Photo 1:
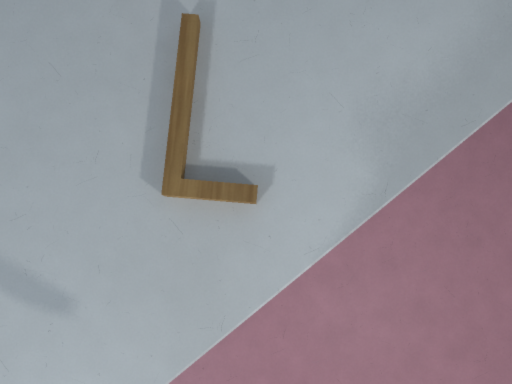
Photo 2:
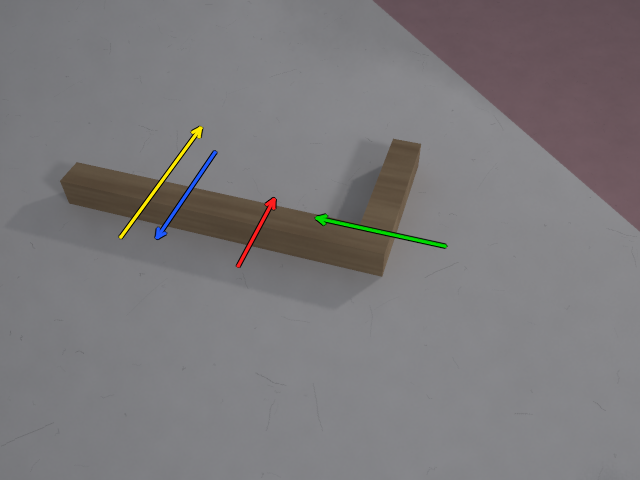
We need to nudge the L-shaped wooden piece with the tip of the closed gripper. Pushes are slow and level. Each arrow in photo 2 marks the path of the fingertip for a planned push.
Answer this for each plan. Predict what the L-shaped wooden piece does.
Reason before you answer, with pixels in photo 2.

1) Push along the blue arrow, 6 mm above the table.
Center of mass: (271, 209)
Path: (215, 152) to (157, 237)
Looking along the push, its line passes 43 mm right of the center of mass.
Pushing on the right turns it counterclockwise.
Answer: It slides, and turns counterclockwise by about 25° (seen from above).
